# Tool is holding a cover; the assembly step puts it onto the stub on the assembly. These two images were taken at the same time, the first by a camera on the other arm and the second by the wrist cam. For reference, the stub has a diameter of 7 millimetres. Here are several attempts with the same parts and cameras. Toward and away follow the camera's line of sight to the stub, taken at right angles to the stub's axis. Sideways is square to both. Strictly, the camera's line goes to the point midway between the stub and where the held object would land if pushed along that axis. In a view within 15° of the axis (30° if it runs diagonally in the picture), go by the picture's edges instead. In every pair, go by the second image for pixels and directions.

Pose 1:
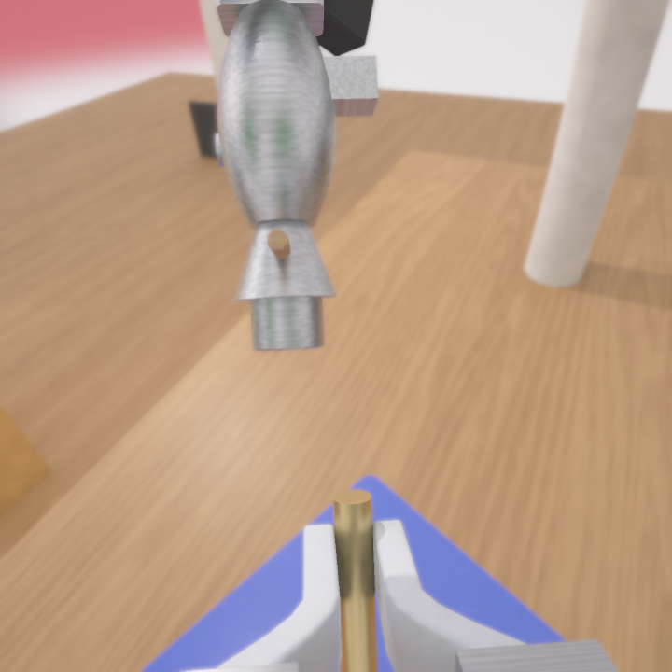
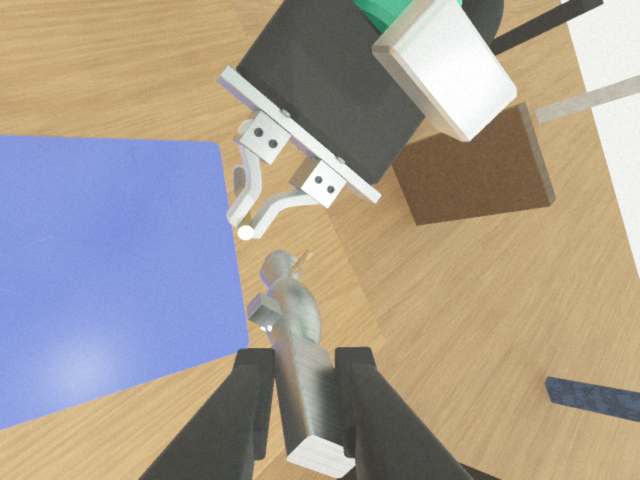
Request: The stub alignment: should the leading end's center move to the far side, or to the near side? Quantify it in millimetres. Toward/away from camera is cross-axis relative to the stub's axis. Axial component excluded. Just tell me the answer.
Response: near side, 2.5 mm
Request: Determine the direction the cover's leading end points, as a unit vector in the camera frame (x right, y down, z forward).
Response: [-0.21, -0.44, 0.88]
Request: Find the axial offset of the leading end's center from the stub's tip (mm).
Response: 27.8 mm

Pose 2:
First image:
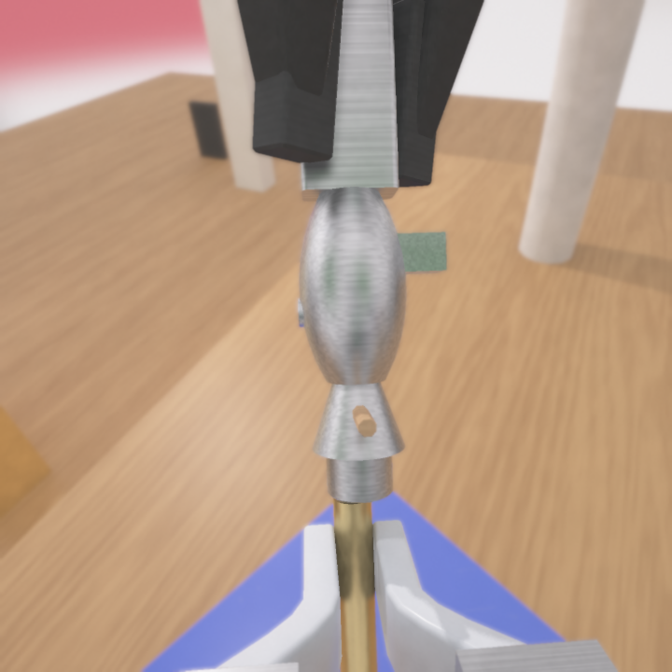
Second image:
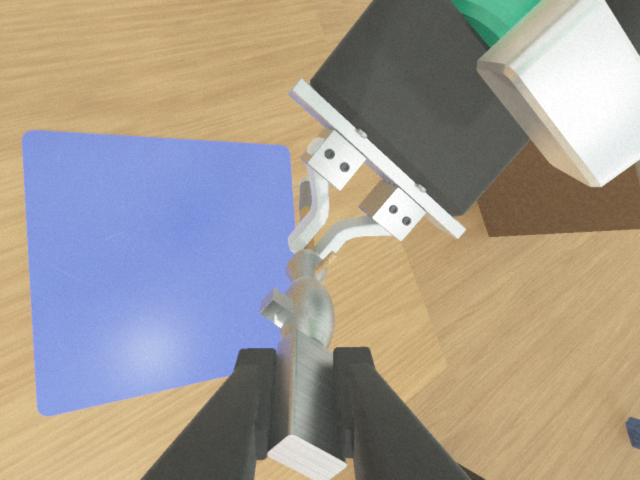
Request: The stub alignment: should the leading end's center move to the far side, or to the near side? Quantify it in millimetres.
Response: far side, 1.9 mm
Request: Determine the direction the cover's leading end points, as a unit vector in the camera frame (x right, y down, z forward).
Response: [-0.03, -0.44, 0.90]
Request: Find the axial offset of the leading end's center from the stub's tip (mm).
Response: 1.5 mm

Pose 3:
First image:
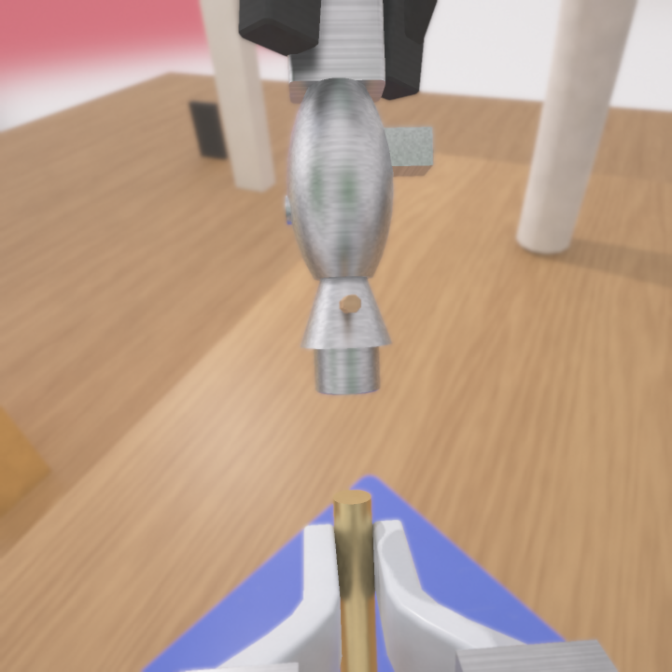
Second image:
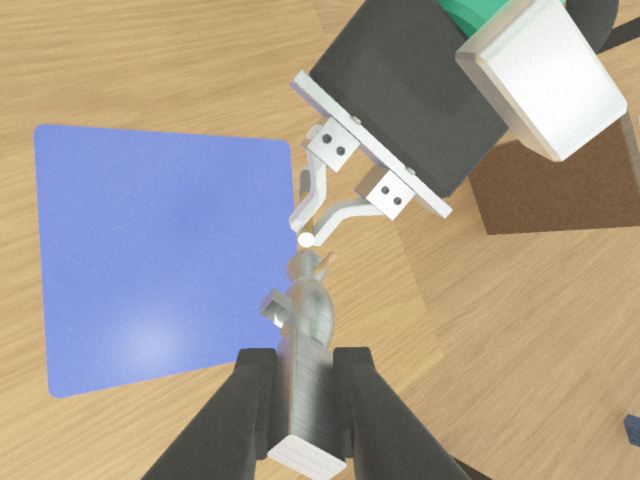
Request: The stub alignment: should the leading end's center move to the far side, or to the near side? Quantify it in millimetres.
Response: 0.0 mm
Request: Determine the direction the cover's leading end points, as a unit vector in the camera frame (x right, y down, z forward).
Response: [-0.03, -0.44, 0.90]
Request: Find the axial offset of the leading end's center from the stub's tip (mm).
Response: 19.4 mm

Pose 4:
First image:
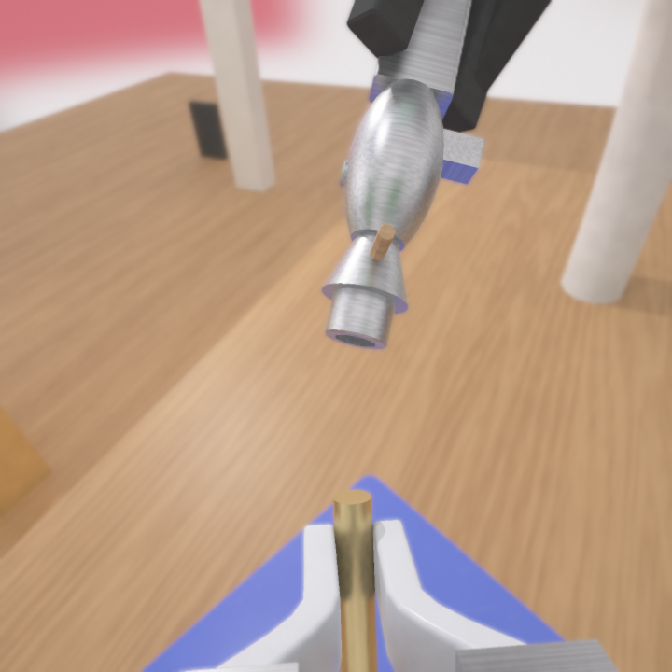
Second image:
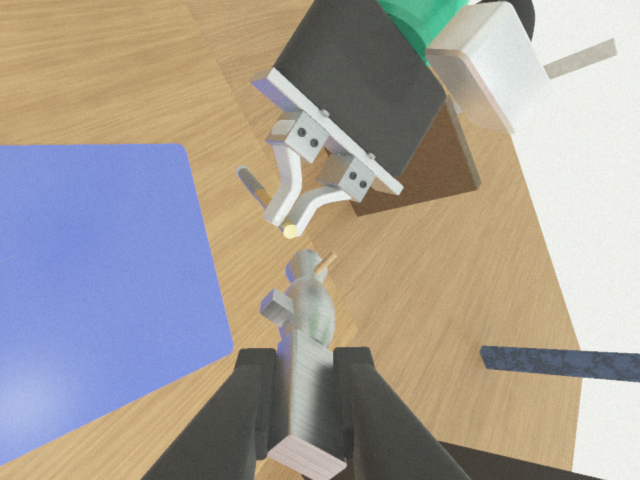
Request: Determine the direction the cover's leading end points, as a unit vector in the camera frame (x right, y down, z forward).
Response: [-0.03, -0.44, 0.90]
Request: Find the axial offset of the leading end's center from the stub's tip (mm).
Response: 27.9 mm

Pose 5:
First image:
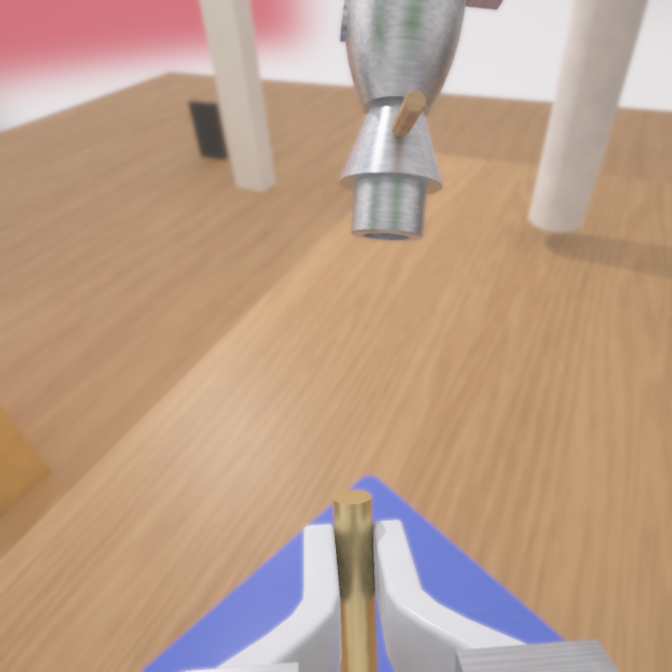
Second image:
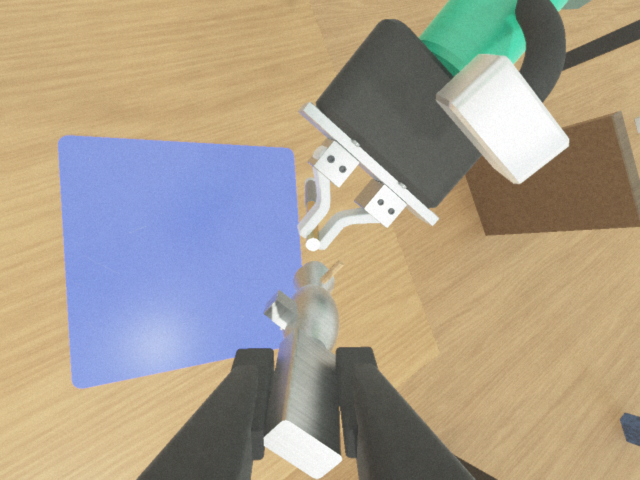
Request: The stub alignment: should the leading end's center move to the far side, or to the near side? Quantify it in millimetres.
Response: far side, 10.0 mm
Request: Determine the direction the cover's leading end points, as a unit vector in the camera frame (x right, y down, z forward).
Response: [0.02, -0.35, 0.94]
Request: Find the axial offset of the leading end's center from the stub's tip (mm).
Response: 45.2 mm
